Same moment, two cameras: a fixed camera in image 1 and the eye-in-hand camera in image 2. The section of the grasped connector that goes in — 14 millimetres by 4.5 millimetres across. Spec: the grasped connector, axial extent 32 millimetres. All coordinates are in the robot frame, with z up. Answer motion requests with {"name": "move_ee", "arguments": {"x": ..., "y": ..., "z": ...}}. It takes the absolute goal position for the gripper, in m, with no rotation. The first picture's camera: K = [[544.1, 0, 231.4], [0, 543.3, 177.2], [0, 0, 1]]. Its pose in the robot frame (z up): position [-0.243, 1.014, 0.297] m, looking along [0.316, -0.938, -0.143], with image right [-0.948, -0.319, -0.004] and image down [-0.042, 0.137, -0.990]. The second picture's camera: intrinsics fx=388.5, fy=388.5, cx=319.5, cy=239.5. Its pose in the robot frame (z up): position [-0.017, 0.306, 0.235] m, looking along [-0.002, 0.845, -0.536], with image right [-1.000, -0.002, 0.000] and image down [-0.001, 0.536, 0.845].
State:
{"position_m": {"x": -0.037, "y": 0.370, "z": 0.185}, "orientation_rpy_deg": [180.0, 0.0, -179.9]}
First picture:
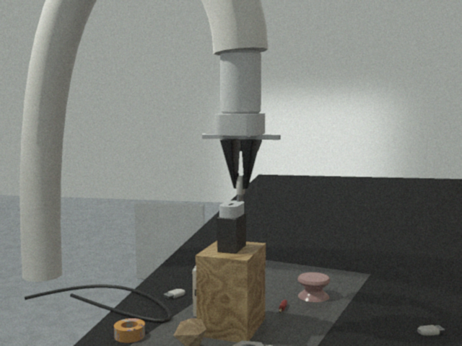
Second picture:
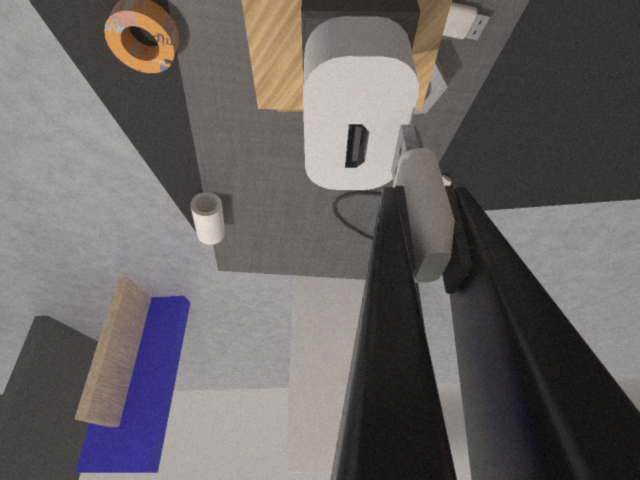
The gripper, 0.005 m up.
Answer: {"name": "move_ee", "arguments": {"x": -0.037, "y": 0.370, "z": 0.190}}
